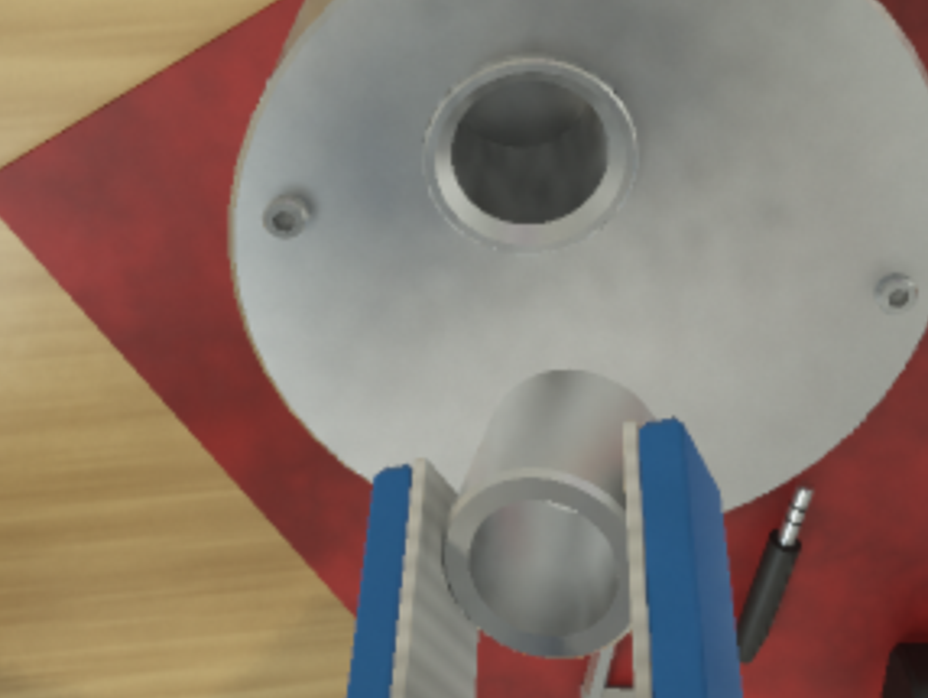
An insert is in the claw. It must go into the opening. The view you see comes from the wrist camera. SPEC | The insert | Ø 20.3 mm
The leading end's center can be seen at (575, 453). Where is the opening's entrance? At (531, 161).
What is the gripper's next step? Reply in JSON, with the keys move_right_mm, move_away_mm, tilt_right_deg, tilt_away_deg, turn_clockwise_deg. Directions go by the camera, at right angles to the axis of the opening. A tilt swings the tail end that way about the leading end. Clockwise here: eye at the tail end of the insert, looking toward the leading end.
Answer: {"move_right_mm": -1.0, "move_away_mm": -20.0, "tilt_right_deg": 13, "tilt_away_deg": 9, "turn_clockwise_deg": 0}
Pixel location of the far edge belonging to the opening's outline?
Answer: (540, 231)
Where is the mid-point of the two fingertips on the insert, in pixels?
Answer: (548, 474)
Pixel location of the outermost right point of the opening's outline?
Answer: (610, 150)
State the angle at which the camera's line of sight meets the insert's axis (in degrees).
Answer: 33
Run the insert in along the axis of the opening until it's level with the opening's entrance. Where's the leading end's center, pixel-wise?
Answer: (554, 291)
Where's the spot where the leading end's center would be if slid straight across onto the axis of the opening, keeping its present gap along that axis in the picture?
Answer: (547, 299)
